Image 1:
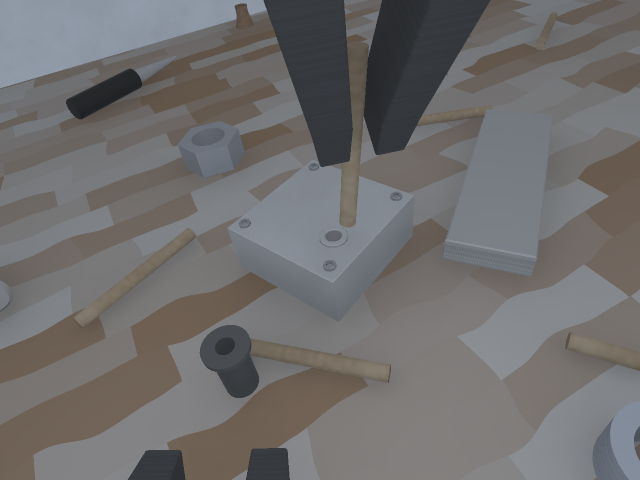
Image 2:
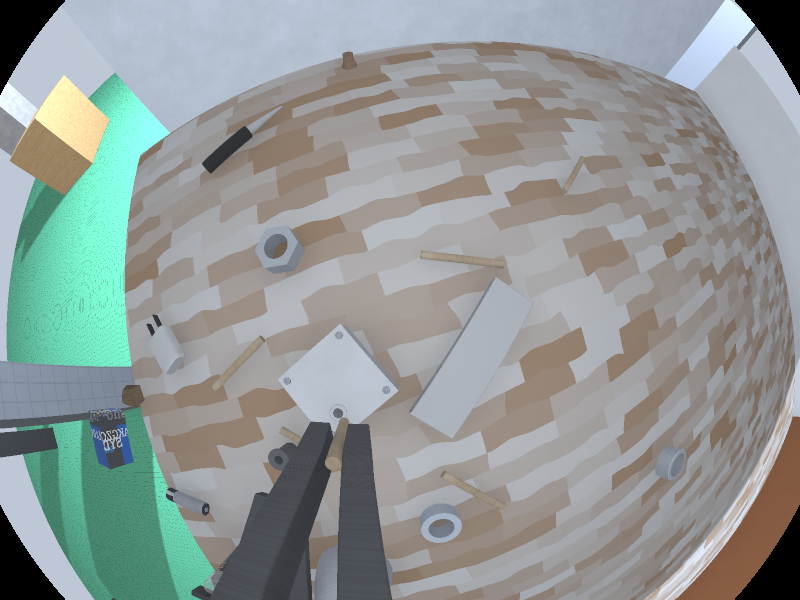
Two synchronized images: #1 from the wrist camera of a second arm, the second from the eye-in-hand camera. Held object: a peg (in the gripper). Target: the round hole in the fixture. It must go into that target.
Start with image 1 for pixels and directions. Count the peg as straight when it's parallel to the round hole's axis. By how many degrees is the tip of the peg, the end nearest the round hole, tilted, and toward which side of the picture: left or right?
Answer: 7° to the left
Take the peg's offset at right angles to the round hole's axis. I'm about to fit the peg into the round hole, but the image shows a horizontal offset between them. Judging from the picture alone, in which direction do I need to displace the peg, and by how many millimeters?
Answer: Left, 6.0 mm.
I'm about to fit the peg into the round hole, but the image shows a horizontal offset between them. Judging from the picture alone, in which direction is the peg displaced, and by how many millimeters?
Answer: Right, 6.0 mm.
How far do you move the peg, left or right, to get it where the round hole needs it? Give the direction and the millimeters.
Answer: 6.0 mm left
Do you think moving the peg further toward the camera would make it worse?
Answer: Yes
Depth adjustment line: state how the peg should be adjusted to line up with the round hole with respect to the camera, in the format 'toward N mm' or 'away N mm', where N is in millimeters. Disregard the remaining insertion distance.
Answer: away 2.6 mm
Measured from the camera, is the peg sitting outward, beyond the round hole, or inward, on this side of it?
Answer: Inward
